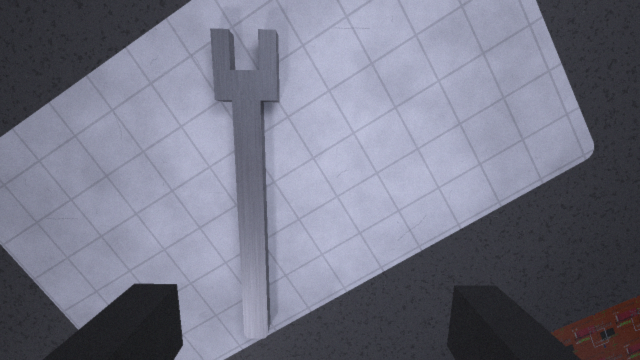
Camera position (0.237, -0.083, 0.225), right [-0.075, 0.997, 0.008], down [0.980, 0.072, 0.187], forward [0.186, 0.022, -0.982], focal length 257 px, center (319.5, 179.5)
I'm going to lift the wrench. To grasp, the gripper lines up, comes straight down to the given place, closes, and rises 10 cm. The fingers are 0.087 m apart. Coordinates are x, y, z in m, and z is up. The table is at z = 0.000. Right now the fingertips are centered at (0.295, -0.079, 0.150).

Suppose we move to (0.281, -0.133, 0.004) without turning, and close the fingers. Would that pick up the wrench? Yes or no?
Yes

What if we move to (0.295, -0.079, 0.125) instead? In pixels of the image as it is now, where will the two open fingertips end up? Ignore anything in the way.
(213, 270) and (418, 271)

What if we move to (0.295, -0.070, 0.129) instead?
(230, 277) and (443, 278)

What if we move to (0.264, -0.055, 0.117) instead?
(275, 198) and (474, 199)

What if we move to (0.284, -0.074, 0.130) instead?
(220, 253) and (439, 254)

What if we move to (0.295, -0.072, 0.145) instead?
(211, 302) and (460, 303)

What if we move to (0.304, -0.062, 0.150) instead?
(233, 337) and (491, 338)

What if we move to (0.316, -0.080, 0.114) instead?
(220, 298) and (401, 299)

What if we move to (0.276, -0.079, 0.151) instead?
(180, 258) and (459, 259)
